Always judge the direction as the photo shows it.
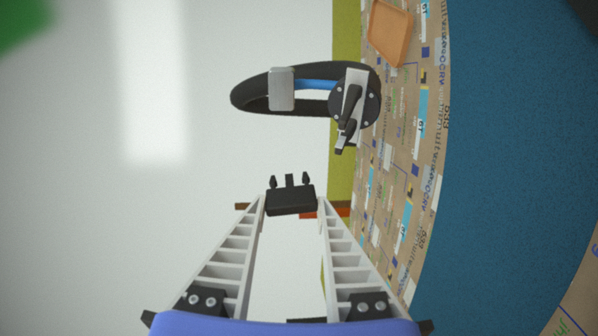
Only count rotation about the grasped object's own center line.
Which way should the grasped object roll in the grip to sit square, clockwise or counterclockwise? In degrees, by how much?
Clockwise, 7°
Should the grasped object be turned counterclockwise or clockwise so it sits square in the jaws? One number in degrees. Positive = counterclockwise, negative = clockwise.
-7
